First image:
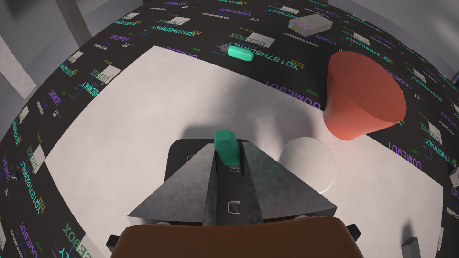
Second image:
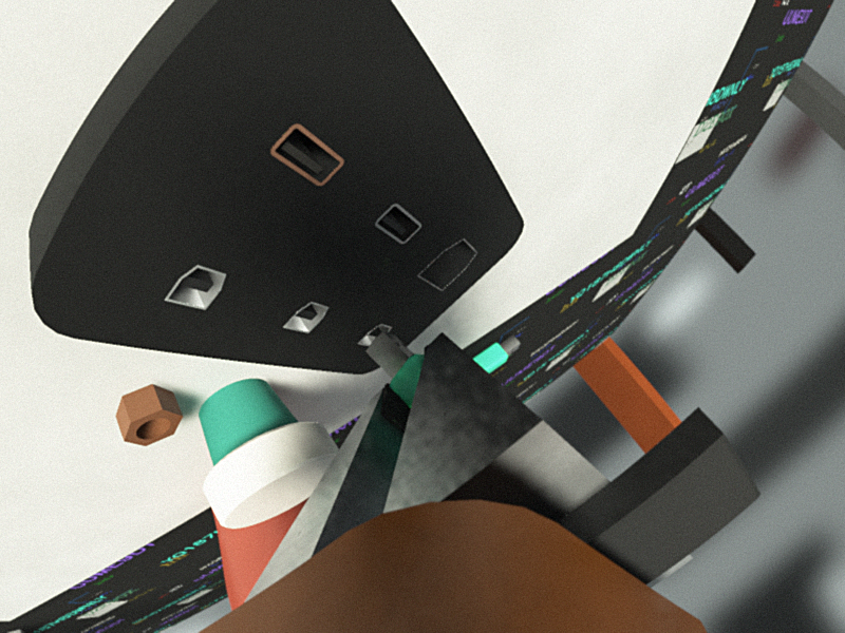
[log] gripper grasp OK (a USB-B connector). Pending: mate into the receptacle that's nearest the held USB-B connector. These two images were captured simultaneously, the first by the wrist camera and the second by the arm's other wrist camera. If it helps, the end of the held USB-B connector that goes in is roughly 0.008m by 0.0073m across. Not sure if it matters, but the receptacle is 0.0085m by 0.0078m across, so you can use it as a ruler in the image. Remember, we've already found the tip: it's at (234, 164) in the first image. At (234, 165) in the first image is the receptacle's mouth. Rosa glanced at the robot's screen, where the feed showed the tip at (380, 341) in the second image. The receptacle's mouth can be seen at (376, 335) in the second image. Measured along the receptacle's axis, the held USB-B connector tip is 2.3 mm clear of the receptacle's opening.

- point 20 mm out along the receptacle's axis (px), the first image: (234, 155)
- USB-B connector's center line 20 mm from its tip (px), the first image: (230, 153)
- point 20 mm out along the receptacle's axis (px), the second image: (416, 390)
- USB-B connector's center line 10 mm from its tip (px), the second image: (403, 365)
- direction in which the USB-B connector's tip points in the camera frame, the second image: [-0.68, -0.62, 0.39]
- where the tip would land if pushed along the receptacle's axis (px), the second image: (375, 335)
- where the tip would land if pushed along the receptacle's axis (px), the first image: (234, 165)

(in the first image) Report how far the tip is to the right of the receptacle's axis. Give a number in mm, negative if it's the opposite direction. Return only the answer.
0.2

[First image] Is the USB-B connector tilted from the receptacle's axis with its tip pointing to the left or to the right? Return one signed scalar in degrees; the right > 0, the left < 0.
9

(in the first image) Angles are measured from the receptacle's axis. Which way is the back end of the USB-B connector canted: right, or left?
It's canted left.

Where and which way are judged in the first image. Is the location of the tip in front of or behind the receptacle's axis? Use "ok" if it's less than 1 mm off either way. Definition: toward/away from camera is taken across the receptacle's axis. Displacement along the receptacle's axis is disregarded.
ok

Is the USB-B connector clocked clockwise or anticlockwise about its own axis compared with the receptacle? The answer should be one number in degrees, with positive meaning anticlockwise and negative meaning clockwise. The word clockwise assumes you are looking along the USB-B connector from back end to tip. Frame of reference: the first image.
3
